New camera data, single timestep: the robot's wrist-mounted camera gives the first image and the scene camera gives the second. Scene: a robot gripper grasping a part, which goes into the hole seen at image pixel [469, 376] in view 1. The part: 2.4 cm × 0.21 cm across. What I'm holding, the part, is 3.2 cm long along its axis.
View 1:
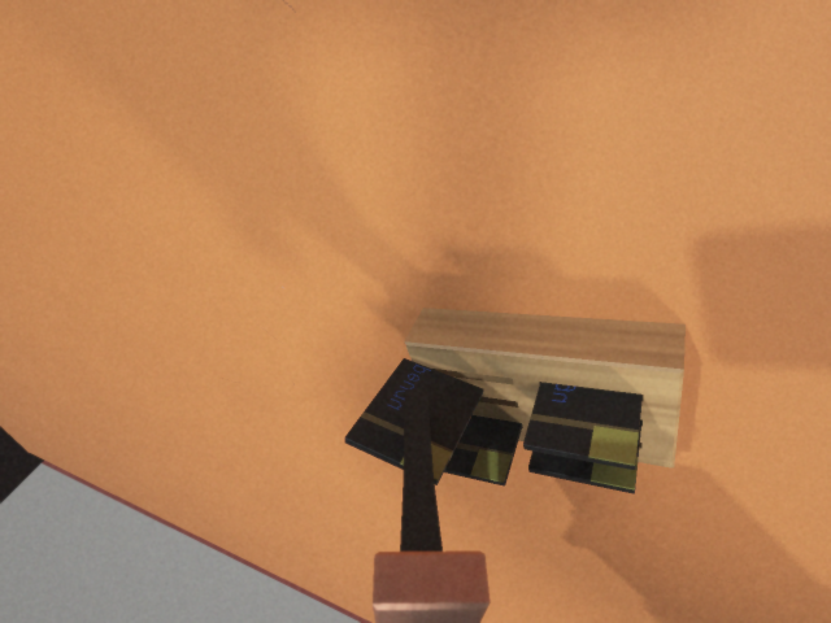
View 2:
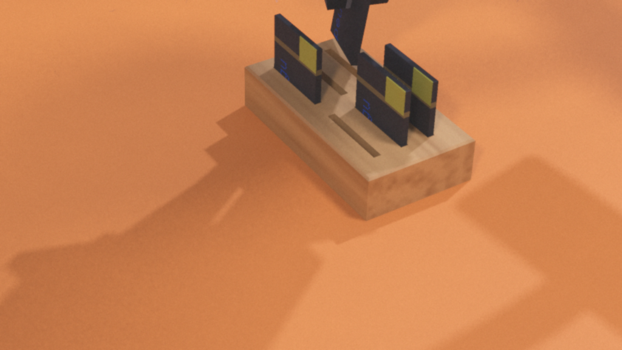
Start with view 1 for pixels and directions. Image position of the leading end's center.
(442, 375)
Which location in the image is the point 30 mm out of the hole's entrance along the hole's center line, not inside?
(431, 470)
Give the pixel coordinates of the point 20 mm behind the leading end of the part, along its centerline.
(411, 425)
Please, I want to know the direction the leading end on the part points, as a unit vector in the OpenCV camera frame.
[0.42, -0.52, 0.74]
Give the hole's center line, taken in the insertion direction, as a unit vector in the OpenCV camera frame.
[0.38, -0.66, 0.65]
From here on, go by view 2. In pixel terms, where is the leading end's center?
(343, 48)
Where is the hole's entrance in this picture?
(348, 67)
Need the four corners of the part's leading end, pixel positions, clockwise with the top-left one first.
(330, 31), (336, 31), (357, 66), (350, 65)
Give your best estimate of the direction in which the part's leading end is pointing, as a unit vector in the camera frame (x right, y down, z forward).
[-0.16, 0.84, 0.52]
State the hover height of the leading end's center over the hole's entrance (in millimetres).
2.8
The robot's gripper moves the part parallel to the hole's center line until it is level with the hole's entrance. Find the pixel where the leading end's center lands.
(343, 55)
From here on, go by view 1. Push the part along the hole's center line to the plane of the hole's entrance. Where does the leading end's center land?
(446, 367)
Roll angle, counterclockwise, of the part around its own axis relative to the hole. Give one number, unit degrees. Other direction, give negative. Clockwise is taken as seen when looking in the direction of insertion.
-18
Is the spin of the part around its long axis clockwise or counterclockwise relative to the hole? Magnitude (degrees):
18° clockwise
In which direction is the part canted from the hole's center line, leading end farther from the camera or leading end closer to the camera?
Farther
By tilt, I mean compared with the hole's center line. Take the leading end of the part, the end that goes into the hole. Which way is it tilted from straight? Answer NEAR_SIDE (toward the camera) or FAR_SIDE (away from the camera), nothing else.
FAR_SIDE
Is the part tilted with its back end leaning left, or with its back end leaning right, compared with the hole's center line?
Left
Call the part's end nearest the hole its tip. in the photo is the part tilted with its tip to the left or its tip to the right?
right
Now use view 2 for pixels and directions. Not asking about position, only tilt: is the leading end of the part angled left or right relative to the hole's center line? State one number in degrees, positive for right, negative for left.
-8
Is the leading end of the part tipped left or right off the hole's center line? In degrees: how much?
8° left
